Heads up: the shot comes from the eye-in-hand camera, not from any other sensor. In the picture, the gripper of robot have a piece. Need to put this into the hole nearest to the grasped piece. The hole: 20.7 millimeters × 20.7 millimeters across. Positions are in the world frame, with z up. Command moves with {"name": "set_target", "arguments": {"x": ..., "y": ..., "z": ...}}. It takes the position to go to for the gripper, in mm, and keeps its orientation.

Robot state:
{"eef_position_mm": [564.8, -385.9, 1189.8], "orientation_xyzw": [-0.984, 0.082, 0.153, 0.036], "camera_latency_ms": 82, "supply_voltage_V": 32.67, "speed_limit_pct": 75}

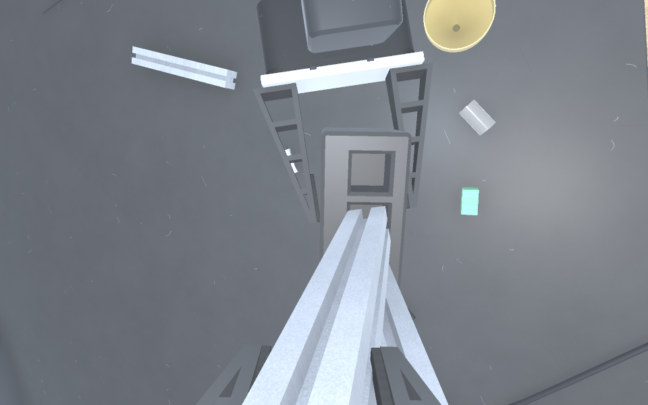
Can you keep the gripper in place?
{"name": "set_target", "arguments": {"x": 564.8, "y": -385.9, "z": 1189.8}}
